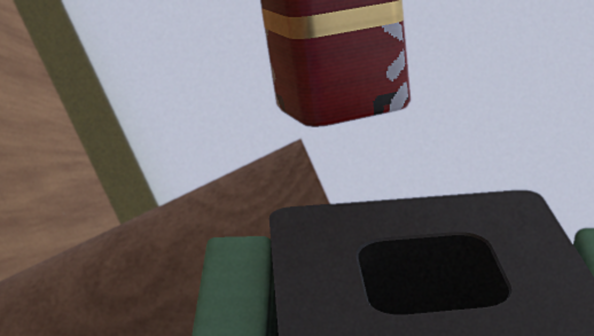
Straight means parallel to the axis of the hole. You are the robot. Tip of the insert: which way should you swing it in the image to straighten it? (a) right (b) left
b
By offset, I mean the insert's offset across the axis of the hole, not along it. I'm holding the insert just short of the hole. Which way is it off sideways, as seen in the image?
Left.
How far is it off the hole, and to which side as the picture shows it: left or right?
7.4 mm to the left
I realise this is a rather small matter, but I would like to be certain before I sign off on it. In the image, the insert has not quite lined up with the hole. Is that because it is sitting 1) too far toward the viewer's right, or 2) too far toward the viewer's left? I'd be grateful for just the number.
2
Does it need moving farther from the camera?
No.
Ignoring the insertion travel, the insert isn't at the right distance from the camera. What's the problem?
It's too far from the camera.
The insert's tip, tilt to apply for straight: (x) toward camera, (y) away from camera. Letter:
y
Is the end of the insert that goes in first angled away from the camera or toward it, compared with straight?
toward
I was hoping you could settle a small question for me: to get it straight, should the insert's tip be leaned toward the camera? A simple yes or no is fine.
No
